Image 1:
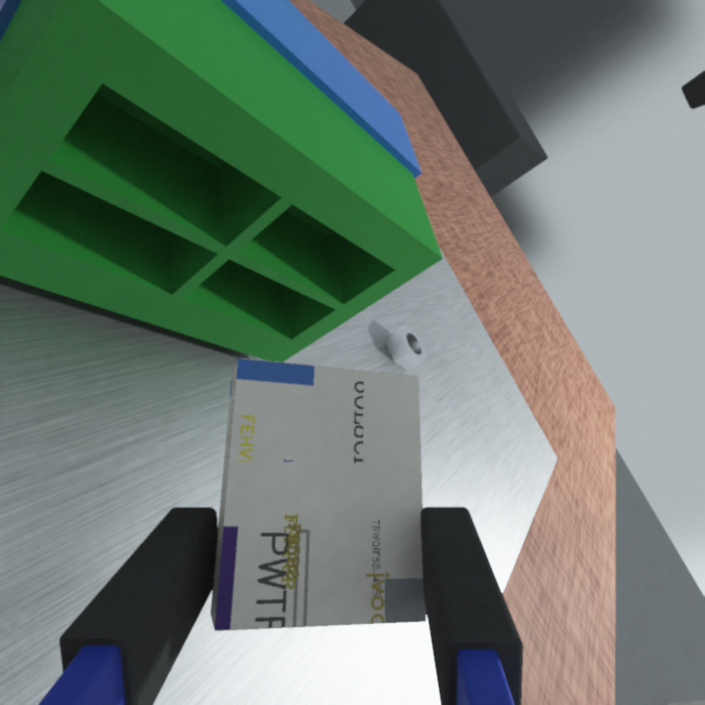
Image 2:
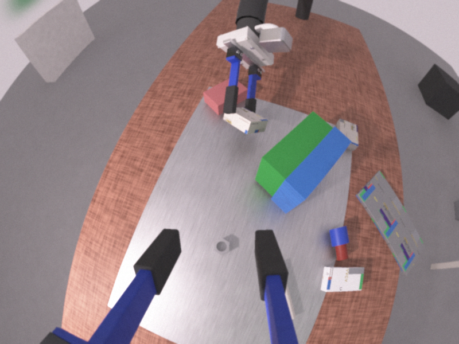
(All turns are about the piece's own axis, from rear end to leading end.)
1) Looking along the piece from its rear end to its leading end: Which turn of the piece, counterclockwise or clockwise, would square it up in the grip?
counterclockwise
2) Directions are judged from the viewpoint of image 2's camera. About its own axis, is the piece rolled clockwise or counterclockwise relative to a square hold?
counterclockwise
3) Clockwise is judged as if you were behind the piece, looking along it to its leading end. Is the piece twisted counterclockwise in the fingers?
no
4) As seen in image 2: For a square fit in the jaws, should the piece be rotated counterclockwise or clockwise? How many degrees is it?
clockwise, 20 degrees
